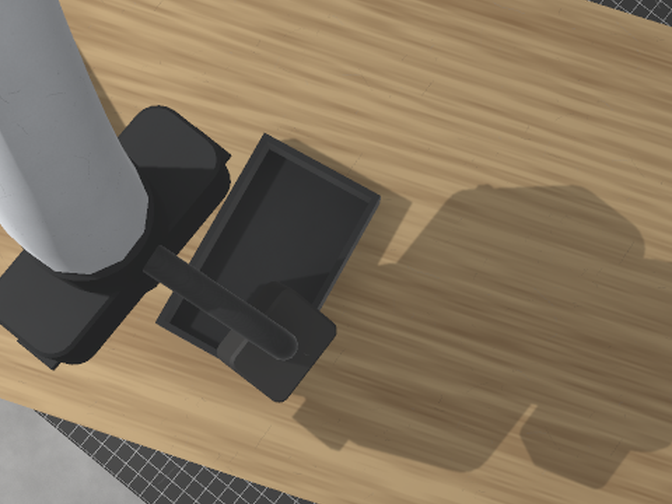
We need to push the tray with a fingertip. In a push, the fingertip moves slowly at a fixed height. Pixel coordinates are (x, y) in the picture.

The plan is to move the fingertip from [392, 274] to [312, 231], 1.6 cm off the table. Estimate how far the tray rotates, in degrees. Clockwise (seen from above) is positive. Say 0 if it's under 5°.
-17
